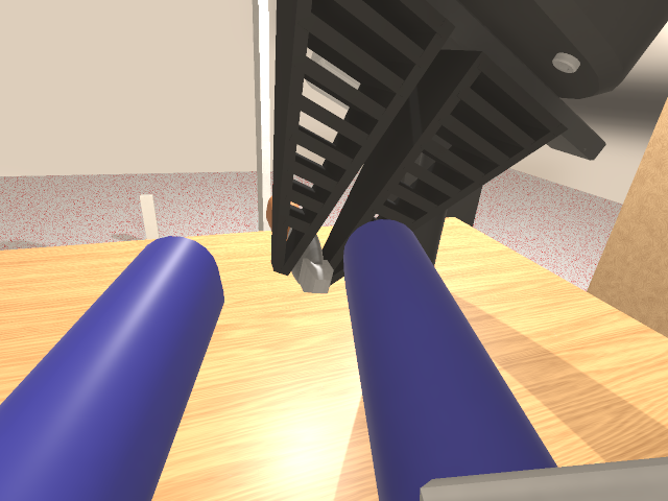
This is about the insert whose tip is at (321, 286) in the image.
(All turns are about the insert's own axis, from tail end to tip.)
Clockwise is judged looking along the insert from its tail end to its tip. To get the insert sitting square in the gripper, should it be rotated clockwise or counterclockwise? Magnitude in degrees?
counterclockwise, 16°
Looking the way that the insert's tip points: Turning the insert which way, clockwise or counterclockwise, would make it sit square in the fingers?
counterclockwise
